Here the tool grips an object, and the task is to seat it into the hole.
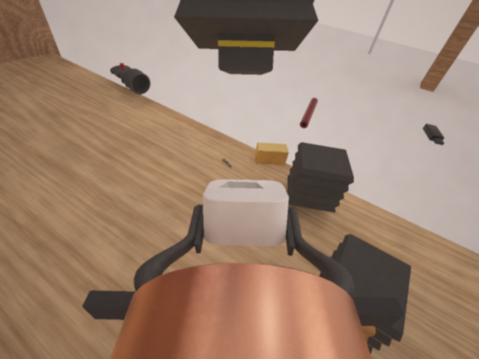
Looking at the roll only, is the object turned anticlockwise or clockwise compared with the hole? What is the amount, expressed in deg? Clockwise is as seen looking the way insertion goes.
0°
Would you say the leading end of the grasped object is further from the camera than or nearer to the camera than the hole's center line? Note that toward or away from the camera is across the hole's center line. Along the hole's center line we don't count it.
nearer
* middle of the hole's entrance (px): (241, 184)
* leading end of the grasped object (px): (245, 72)
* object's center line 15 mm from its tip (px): (246, 32)
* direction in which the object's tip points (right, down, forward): [-0.02, 0.96, 0.27]
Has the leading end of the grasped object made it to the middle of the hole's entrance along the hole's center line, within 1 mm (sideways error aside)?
no
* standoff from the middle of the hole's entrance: 51.1 mm
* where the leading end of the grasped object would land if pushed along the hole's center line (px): (243, 188)
